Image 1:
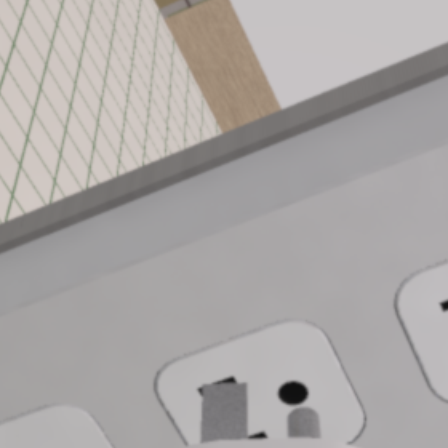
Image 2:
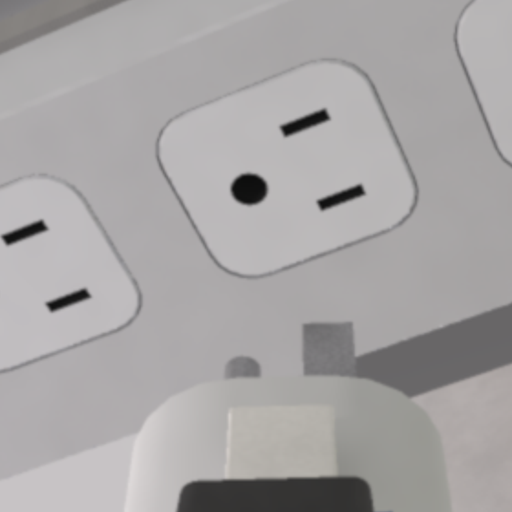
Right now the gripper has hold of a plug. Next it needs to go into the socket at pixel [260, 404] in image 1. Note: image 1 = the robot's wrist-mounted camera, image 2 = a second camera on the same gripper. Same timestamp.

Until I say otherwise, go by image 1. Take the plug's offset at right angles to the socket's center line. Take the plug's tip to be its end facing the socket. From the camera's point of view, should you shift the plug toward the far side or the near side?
The far side
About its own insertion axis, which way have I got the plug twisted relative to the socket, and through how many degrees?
Clockwise, through 22 degrees.
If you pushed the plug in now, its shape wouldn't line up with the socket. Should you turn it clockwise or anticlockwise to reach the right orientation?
Turn it anticlockwise.
